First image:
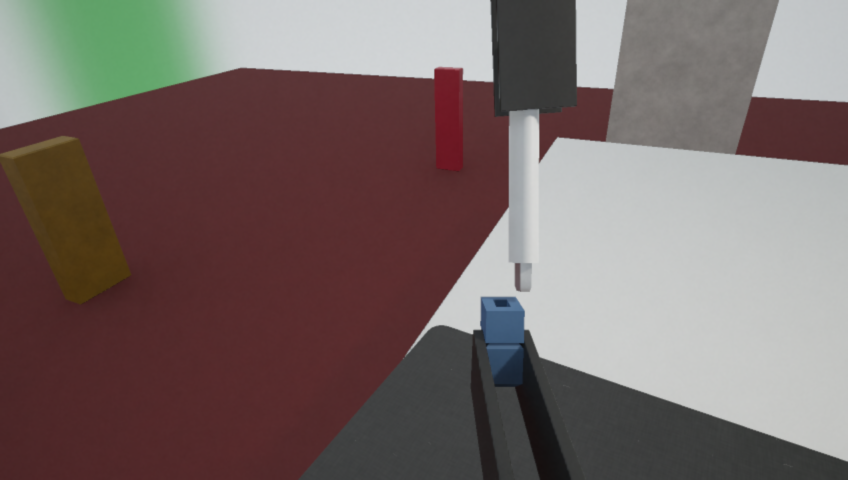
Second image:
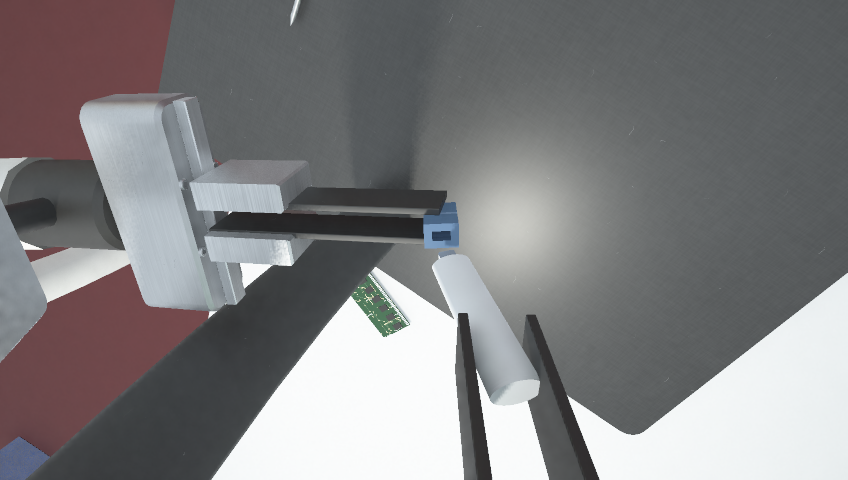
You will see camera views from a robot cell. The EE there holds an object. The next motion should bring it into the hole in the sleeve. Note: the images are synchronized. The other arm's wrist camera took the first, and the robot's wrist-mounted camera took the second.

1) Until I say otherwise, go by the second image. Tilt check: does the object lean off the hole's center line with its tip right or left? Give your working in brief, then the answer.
Tip at (445, 253)
50 mm back along its center line: (483, 327)
If it were straight, that would be at (451, 328)
The difference has a component of 31.9 px right
At about 3.19 px/mm, that's 31.9 / 3.19 = 10.0 mm
Its rear end leans asin(10.0 / 50) = 12° that way, so its tip points left
So: left
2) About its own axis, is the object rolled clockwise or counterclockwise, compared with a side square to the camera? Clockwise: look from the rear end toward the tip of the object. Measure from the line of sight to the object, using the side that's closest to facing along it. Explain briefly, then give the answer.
Across its tip, its midline runs from (439, 255) to (451, 252)
Square to the camera, that would run from (440, 256) to (451, 250)
So it's rolled about 18° clockwise
So: clockwise
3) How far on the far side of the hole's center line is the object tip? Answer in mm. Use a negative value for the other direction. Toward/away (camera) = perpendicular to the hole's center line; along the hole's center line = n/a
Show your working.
The second image: tip at (445, 253), hole at (441, 236)
The first image: tip at (522, 291), hole at (501, 303)
Let g be the gap along the axis, d the offset away from the second image's camera, and s the offset to the right in the second image
s ≈ 1.2 mm
In the second image it looks 7.3 mm out along the axis: 0.44 g + 0.9 d - 0.01 s = 7.3
In the first image it looks 3.9 mm out along the axis: 0.96 g + 0.06 d + 0.29 s = 3.9
Solving: g = 3.3 mm, d = 6.5 mm
So: +6.5
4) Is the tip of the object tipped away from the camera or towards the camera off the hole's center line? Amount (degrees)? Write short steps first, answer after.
Tip at (445, 253)
50 mm back along its center line: (483, 327)
If it were straight, that would be at (451, 328)
The difference has a component of 2.4 px away from the camera
At about 2.59 px/mm, that's 2.4 / 2.59 = 0.9 mm
Its rear end leans asin(0.9 / 50) = 1° that way, so its tip points towards the camera
So: 1 deg towards
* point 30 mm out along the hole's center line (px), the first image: (504, 202)
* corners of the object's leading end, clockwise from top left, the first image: (516, 290), (524, 290), (529, 292), (520, 292)
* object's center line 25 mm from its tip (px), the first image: (523, 208)
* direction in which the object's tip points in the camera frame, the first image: [-0.01, 1.00, -0.03]
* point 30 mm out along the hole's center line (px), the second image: (444, 273)
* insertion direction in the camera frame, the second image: [0.00, -0.45, 0.90]
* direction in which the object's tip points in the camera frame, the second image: [-0.20, -0.44, 0.88]
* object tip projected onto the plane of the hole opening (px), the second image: (445, 250)
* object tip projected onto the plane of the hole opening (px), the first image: (522, 301)
